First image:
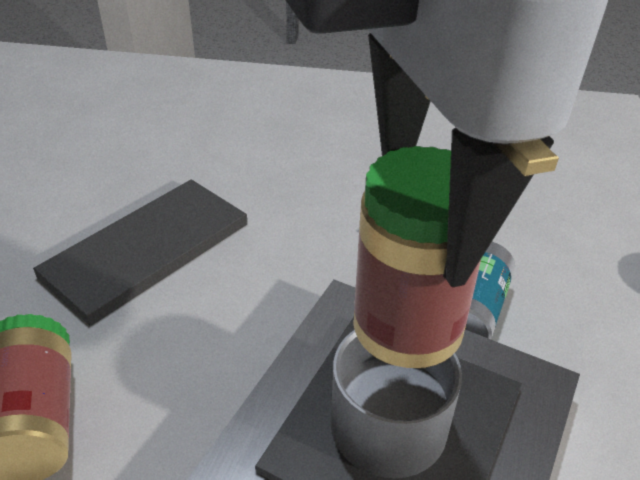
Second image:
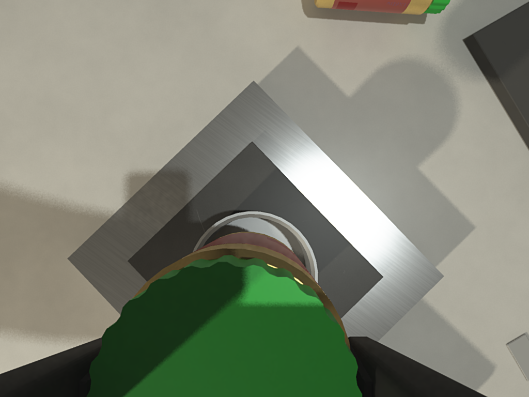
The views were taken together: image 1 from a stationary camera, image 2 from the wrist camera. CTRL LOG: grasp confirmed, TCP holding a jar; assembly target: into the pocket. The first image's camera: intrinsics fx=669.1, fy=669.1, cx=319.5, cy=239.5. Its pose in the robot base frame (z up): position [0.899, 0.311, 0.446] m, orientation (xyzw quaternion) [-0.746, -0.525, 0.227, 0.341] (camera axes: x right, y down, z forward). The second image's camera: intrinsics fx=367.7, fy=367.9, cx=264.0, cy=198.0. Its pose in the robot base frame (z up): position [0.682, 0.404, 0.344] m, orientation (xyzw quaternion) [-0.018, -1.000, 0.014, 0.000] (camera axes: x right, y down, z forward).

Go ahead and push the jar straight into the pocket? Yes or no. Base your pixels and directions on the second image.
Yes. It's lined up and straight, so push it straight in.
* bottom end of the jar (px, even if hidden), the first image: [407, 326]
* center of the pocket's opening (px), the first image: [397, 368]
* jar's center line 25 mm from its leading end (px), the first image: [412, 294]
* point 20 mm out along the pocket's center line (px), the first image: [400, 346]
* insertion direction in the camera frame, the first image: [-0.02, 0.75, 0.66]
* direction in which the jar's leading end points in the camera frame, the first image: [-0.01, 0.74, 0.67]
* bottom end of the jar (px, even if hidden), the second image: [246, 294]
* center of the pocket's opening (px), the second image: [252, 276]
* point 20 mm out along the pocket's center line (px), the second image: [251, 283]
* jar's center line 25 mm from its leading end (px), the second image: [243, 308]
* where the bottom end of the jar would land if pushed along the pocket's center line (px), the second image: [249, 279]
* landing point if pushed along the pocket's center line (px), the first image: [401, 369]
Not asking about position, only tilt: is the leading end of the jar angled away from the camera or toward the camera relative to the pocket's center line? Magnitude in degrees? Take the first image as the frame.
0°
